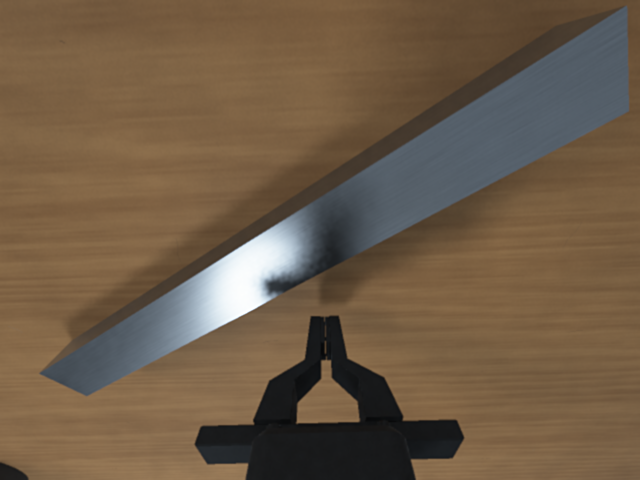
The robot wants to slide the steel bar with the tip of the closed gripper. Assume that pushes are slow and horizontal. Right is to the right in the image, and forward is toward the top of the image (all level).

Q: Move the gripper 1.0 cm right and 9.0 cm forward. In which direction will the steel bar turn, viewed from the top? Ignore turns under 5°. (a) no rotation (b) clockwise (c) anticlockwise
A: c
